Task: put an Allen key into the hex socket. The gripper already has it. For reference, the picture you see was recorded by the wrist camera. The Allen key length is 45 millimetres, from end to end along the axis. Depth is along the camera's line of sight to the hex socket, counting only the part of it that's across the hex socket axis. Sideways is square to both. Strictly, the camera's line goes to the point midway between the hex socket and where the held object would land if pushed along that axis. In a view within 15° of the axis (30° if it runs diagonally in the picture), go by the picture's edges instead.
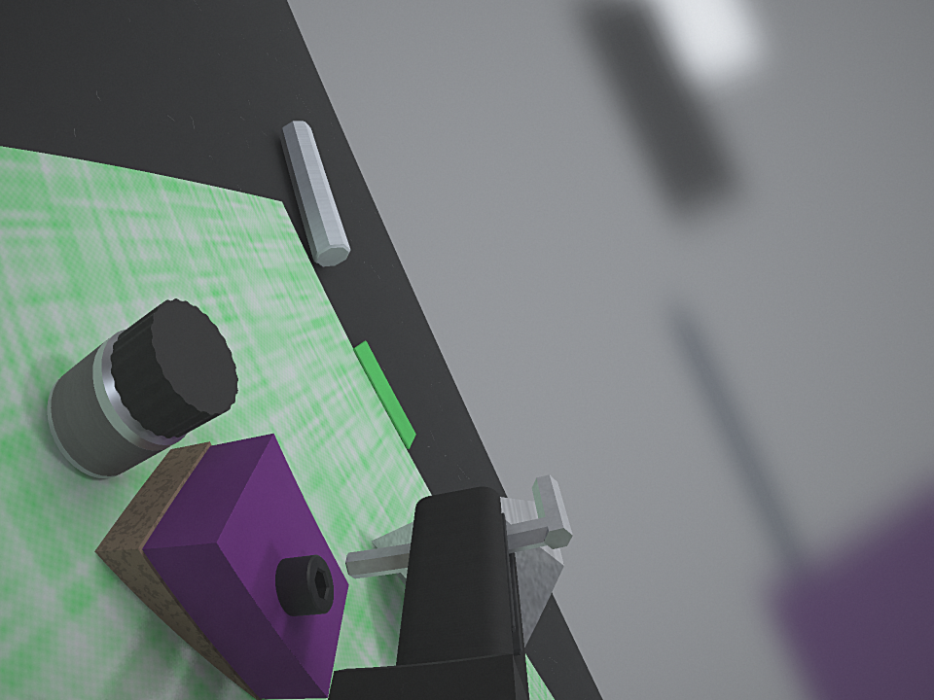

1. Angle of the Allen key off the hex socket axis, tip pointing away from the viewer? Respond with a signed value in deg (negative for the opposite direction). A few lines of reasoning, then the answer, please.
If it were straight, the Allen key would be seen about 69° from end-on
It's seen about 69° from end-on
Its tail end leans 69 - 69 = 0°
=> 0
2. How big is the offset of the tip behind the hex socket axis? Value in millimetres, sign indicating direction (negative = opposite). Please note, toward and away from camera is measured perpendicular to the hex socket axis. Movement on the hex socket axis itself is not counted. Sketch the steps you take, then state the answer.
Tip at [349, 566], hex socket at [322, 584]
Gap along the axis ≈ 7.9 mm
Pushed straight in, it lands at [315, 570]
Its miss has a component of 5.0 px toward the viewer
Scale that way ≈ 1.92 px/mm
Offset = 5.0 / 1.92 = 2.6 mm
=> -2.6
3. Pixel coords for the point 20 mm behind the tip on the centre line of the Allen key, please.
[445, 551]
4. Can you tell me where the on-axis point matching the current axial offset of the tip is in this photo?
[356, 580]
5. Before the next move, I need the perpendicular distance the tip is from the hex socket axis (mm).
4.0 mm
